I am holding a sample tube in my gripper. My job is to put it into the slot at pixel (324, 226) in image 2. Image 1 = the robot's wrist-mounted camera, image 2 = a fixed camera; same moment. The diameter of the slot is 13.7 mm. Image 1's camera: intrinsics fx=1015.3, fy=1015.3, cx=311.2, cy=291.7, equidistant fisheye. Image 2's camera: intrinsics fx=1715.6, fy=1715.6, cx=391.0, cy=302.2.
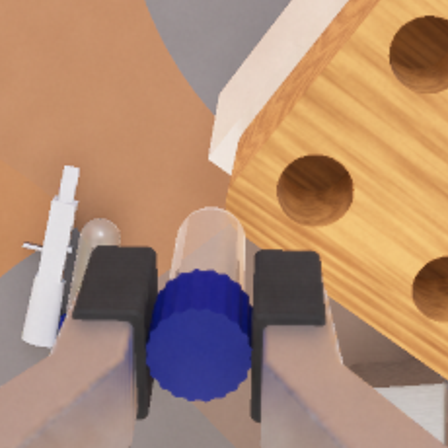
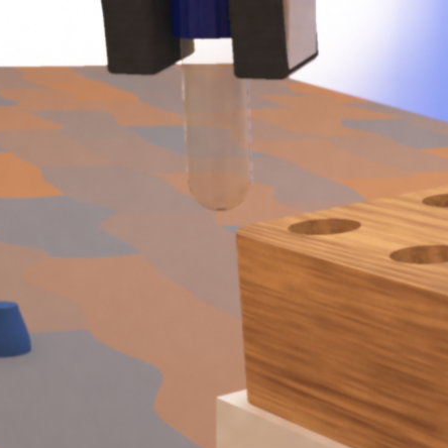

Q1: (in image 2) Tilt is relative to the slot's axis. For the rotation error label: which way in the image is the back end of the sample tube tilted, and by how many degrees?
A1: Right, 2°

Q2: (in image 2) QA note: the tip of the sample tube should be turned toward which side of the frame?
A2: Right

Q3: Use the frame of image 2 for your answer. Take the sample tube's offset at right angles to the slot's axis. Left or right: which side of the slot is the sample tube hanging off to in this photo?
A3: left

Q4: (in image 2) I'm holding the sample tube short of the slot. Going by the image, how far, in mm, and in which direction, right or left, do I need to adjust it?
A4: 18.8 mm, right

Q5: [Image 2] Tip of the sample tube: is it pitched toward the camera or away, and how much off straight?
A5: Away, 2°

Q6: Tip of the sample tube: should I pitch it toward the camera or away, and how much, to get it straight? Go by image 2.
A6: Toward, 2°
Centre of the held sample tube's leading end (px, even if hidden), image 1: (212, 228)
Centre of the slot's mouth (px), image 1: (315, 191)
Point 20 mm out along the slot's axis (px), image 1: (316, 233)
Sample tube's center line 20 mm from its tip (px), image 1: (207, 277)
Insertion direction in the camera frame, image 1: [-0.01, -0.43, 0.90]
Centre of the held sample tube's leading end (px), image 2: (221, 209)
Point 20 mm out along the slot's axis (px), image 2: (318, 119)
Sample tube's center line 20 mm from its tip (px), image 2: (216, 102)
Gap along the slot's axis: 4.1 mm
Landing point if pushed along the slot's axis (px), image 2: (222, 231)
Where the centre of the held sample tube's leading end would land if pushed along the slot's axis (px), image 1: (214, 220)
